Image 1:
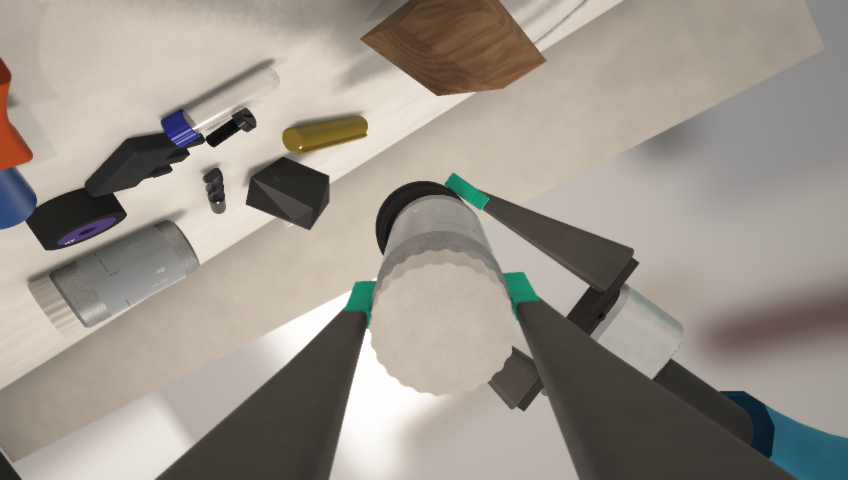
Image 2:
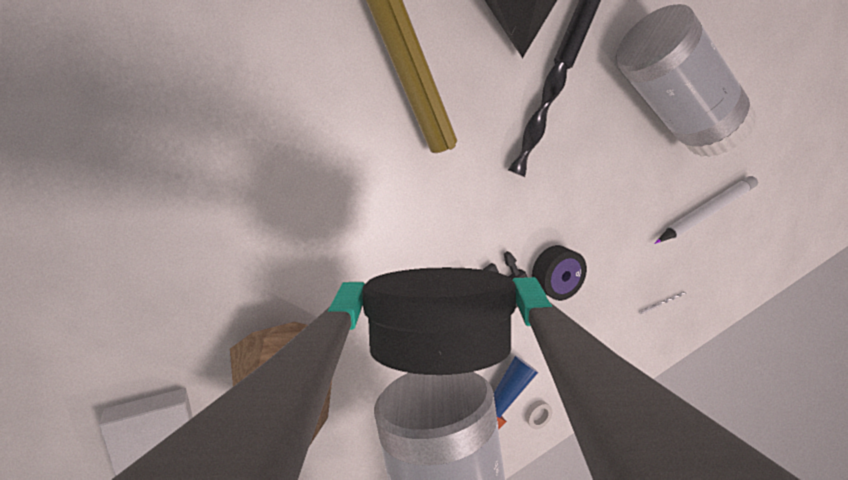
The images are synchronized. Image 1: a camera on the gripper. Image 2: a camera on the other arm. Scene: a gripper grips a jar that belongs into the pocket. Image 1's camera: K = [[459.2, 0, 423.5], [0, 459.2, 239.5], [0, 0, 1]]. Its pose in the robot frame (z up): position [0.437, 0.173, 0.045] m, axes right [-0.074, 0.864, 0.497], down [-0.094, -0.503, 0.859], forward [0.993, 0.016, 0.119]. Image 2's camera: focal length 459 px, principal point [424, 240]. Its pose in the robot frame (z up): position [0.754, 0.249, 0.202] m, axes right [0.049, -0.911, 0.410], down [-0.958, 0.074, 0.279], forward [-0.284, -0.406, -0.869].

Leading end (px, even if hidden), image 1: [436, 239]
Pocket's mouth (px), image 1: [429, 237]
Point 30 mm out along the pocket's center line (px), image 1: [441, 254]
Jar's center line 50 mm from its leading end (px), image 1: [439, 278]
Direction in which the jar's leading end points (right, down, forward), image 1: [0.01, -0.29, 0.96]
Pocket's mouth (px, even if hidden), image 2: [440, 346]
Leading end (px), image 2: [432, 393]
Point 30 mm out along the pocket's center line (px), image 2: [442, 426]
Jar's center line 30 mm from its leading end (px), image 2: [444, 463]
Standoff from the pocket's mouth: 18 mm
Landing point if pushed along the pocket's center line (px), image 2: [430, 345]
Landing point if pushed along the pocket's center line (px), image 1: [429, 230]

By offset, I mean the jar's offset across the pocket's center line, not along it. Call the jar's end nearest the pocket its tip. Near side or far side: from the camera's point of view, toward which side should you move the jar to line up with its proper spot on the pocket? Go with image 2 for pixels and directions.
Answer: Near side

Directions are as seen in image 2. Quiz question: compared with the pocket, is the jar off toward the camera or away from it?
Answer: Away from it

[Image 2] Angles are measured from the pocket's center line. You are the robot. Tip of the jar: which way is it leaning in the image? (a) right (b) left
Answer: b

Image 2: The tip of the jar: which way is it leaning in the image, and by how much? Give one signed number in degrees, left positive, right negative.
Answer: 7°

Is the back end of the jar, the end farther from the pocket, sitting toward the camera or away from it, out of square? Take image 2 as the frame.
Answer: Away from it

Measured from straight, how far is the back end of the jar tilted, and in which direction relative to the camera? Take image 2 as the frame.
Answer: 7°, away from the camera

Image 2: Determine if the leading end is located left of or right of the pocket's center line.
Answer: Left

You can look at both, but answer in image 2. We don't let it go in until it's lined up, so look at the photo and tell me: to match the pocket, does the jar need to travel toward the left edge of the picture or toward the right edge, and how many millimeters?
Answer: Toward the right edge, 3 mm

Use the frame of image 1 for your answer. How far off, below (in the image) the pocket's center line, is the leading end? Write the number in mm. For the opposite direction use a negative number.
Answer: -4

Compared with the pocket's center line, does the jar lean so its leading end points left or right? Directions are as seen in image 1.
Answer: Right

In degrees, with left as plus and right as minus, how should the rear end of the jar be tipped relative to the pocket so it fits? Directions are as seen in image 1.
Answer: -10°
